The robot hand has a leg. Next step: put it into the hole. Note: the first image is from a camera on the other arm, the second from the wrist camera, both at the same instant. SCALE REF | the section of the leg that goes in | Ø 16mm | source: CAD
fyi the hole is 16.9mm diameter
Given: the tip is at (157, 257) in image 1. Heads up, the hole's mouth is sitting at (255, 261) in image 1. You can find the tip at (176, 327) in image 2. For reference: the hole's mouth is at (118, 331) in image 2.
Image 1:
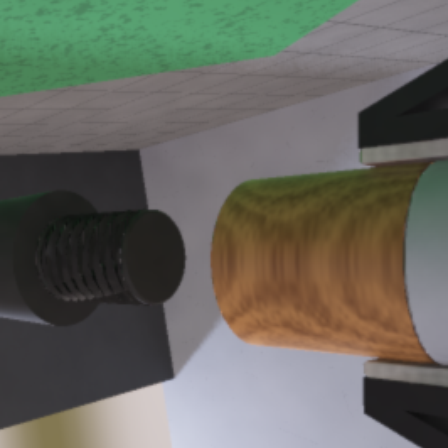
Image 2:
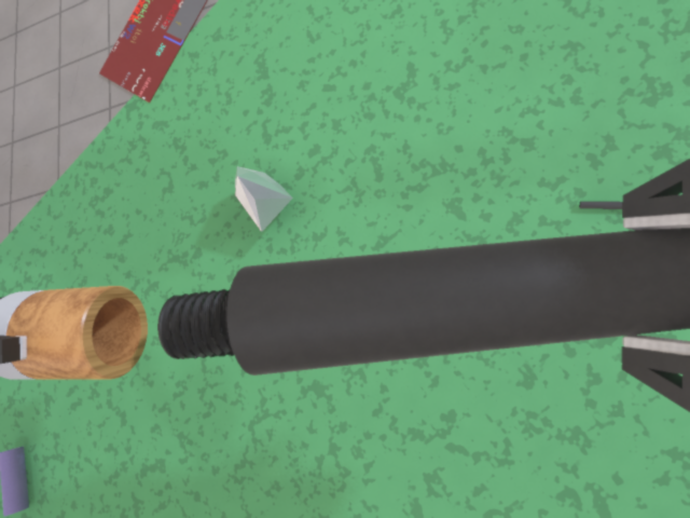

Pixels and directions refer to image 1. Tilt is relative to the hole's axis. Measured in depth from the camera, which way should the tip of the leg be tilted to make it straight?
Away from the camera
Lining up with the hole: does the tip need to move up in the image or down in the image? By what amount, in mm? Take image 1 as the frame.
0.8 mm down
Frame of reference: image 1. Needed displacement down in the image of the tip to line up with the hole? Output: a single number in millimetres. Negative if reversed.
+0.8
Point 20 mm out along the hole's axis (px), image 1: (134, 261)
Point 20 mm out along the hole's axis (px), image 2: (189, 329)
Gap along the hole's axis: 16.2 mm
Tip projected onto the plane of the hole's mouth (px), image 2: (120, 329)
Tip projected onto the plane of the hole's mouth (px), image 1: (257, 256)
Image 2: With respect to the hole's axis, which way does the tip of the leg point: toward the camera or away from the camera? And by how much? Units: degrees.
1° away
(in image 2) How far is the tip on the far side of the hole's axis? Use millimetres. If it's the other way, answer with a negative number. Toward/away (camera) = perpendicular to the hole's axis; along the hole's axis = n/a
+0.7
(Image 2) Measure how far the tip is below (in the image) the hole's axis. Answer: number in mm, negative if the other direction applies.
-0.5
